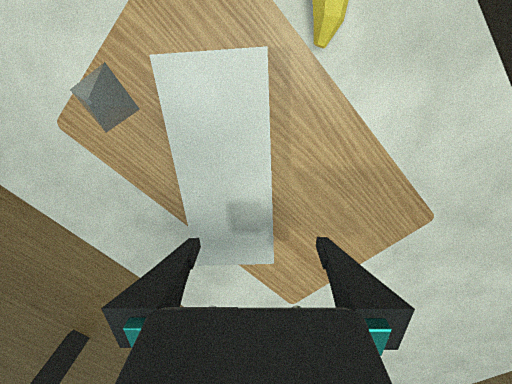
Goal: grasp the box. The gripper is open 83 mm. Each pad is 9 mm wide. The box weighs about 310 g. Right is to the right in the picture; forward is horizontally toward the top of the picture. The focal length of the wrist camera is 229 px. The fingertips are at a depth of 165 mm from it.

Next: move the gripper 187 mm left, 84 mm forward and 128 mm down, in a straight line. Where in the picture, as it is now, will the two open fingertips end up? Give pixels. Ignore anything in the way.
[47, 101] and [123, 100]

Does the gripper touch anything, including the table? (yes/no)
yes

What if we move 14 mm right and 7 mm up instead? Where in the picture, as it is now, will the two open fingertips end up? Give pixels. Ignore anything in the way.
[218, 248] and [338, 247]

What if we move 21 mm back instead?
[203, 263] and [312, 263]

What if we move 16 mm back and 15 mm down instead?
[206, 245] and [309, 245]

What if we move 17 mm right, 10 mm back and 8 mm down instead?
[226, 245] and [334, 244]
